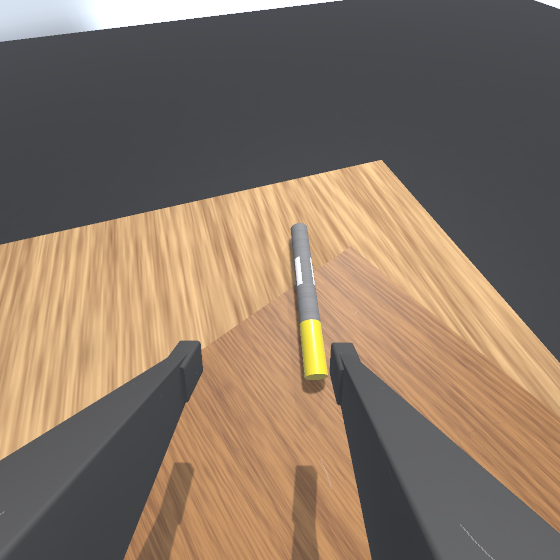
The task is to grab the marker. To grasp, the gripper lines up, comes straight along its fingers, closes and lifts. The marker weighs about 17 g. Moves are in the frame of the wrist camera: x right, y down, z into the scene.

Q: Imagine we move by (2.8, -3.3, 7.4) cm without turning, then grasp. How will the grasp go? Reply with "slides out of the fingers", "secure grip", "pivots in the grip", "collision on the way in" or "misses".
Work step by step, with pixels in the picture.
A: Open fingertips: (267, 286) and (350, 287)
Their height above the table: 3.0 cm
Way in: clear.
Between the pads: nothing. They close 1.1 cm to the side of it.
Answer: misses

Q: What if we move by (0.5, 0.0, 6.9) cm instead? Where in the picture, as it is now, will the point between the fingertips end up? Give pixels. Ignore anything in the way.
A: (276, 331)

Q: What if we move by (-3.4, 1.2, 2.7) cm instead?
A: (209, 365)
